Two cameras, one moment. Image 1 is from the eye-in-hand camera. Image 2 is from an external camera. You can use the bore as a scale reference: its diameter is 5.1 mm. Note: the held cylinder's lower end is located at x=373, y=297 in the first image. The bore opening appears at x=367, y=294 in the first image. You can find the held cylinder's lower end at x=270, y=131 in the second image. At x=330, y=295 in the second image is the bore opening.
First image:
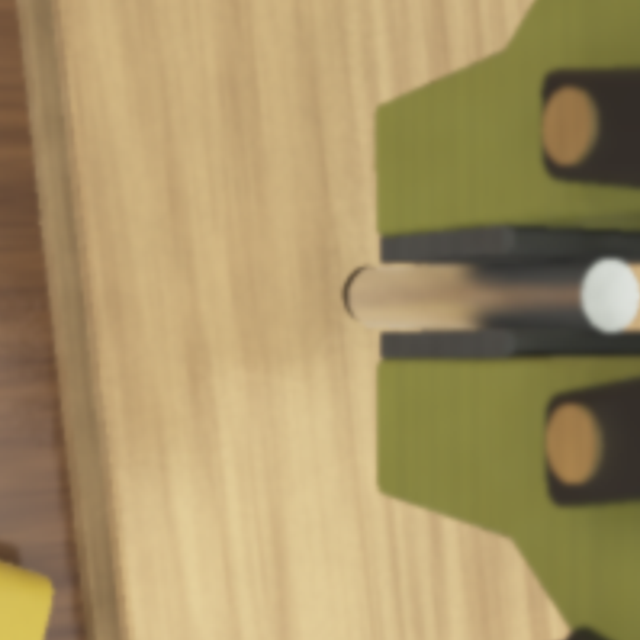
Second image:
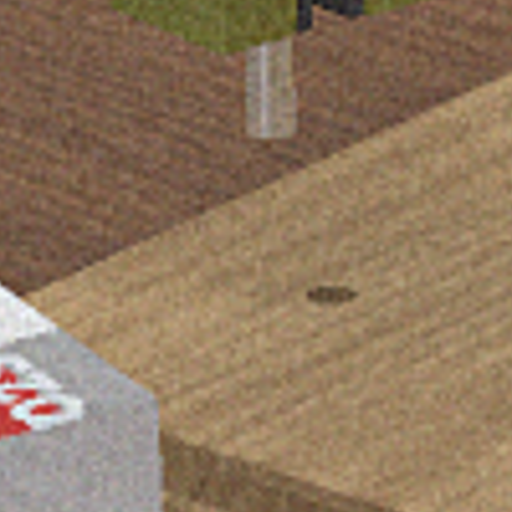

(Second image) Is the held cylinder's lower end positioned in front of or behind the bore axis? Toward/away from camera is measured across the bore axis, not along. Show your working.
The second image: tip at x=270, y=131, bore at x=330, y=295
The first image: tip at x=373, y=297, bore at x=367, y=294
Let g be the gap along the axis, d the offset away from the second image's camera, and s the offset to the right in the second image
s ≈ -5.6 mm
In the second image it looks 17.1 mm out along the axis: 0.92 g + 0.39 d = 17.1
In the first image it looks 0.5 mm out along the axis: 0.51 g - 0.67 d + 0.54 s = 0.5
Solving: g = 15.7 mm, d = 6.7 mm
So: Behind
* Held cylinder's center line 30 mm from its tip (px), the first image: x=608, y=295
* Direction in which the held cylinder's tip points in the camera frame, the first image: [-0.48, 0.05, 0.88]
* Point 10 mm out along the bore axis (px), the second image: x=328, y=204
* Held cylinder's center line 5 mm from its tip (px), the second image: x=269, y=84
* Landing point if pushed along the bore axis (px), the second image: x=275, y=272
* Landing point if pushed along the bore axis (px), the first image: x=281, y=293
